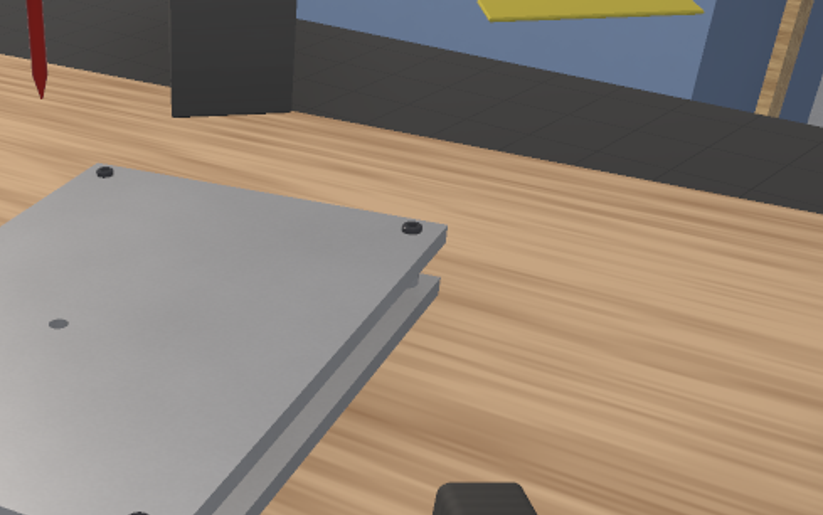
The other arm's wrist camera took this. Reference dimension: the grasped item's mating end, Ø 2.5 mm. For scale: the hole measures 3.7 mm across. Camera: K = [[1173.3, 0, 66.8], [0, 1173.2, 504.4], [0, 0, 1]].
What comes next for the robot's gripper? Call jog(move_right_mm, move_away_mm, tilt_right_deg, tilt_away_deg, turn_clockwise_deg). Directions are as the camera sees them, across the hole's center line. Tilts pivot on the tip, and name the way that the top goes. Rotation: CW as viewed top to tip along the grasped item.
jog(-0.2, -0.4, 0, 0, 0)

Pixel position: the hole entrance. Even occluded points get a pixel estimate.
x=58, y=323

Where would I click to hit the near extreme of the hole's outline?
x=58, y=328

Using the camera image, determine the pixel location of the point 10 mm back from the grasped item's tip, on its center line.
x=36, y=34

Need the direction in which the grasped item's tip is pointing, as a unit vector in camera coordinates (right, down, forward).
[0.07, 0.80, 0.60]

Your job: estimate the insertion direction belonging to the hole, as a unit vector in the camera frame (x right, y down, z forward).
[0.07, 0.79, 0.60]

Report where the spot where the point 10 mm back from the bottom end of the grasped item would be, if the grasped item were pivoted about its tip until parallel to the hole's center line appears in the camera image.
x=36, y=34

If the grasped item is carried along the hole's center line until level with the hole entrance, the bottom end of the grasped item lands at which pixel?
x=59, y=322
